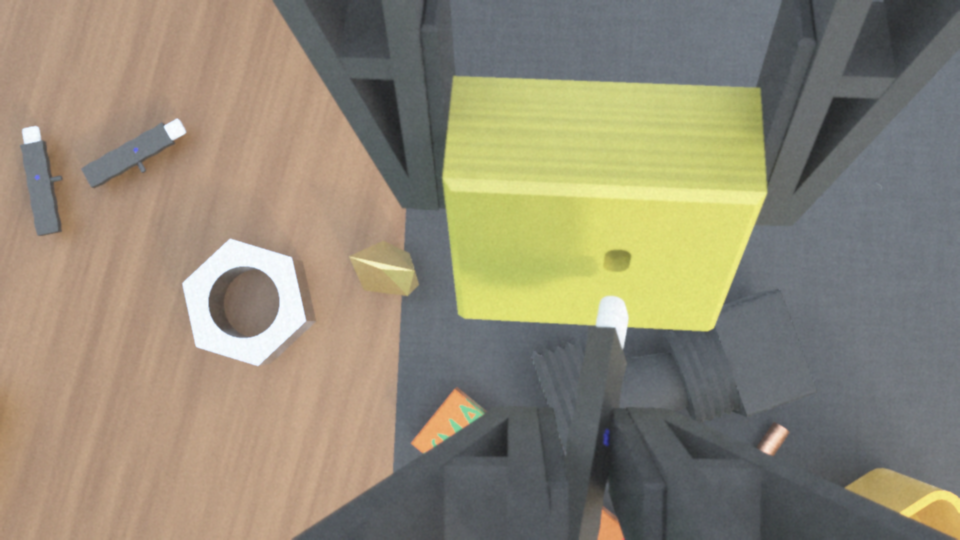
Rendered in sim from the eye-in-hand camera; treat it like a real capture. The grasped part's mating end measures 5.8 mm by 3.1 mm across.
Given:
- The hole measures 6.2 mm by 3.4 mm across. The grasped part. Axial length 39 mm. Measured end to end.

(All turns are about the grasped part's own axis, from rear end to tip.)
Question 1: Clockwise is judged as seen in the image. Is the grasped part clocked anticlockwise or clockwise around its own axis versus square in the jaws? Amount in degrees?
anticlockwise, 15 degrees
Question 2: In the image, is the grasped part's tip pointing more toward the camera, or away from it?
away
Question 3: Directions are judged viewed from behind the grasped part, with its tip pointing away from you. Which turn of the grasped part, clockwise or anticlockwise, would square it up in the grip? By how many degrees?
clockwise, 15 degrees
